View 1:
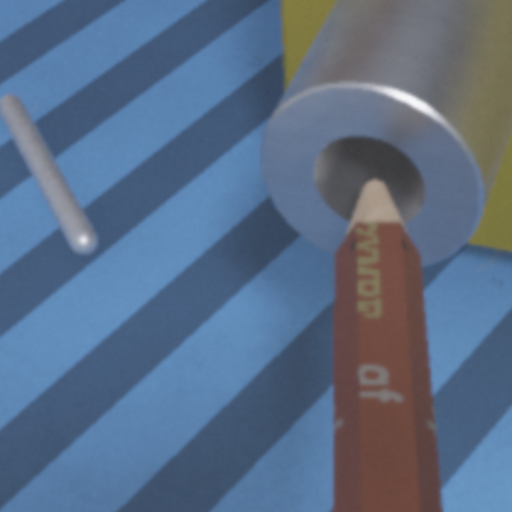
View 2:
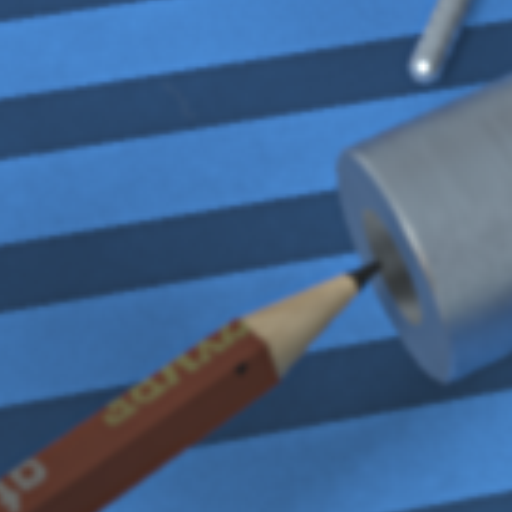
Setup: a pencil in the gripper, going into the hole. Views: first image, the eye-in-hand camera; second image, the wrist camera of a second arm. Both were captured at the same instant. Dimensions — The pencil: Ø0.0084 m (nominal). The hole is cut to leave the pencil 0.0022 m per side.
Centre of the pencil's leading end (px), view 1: [373, 171]
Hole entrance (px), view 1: [368, 183]
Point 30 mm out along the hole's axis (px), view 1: [280, 376]
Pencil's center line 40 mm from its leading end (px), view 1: [383, 403]
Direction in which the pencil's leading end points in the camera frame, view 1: [0.00, -0.60, 0.80]
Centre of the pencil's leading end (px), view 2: [379, 263]
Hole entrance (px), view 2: [391, 266]
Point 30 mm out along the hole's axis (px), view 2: [105, 401]
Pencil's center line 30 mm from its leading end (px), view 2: [135, 435]
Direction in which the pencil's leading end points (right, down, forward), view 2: [0.64, -0.40, 0.65]
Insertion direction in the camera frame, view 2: [0.85, -0.36, 0.39]
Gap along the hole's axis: 2 mm
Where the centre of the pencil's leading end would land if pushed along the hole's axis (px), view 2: [394, 256]
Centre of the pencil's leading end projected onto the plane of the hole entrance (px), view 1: [378, 162]
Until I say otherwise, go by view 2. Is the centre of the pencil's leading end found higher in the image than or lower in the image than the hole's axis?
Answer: Higher
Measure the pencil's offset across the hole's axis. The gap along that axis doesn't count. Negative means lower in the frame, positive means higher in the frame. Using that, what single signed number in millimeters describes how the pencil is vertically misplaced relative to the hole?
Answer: +1 mm
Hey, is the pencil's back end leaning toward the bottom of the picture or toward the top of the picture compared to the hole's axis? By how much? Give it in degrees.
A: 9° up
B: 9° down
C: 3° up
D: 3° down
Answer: B
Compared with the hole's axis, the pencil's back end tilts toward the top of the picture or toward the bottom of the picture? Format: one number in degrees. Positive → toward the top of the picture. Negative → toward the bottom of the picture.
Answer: -9
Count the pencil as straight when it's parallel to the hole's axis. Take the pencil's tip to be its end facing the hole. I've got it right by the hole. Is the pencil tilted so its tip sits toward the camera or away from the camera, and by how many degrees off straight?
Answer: Tip away from the camera, 18°
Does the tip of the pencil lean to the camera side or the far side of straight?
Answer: It leans to the far side, by 18°.
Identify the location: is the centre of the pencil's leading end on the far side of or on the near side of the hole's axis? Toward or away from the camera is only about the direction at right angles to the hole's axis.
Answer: Near side
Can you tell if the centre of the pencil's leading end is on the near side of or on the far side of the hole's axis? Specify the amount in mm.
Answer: Near side, 3 mm
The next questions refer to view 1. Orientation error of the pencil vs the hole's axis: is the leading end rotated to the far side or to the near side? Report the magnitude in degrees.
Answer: Far side, 15°
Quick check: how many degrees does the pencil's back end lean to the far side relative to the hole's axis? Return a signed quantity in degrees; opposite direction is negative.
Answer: -15
